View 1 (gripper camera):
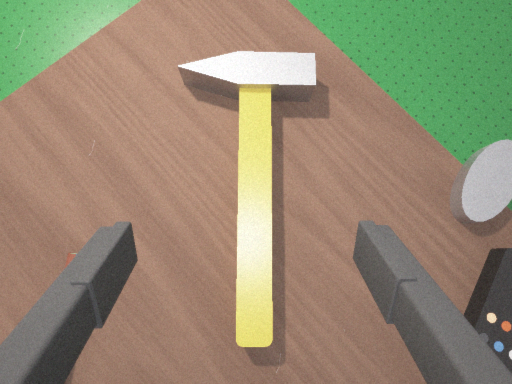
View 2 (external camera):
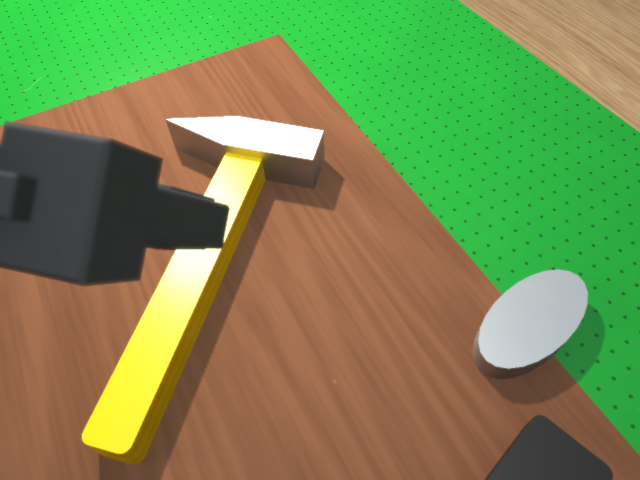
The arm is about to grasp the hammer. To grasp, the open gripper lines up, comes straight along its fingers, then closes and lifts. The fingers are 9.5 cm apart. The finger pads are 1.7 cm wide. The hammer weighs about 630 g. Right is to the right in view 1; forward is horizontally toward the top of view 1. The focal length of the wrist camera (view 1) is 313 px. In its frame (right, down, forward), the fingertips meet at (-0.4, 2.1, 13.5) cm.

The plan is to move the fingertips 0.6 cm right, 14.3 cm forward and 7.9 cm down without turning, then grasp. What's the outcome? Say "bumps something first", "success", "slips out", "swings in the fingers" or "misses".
misses
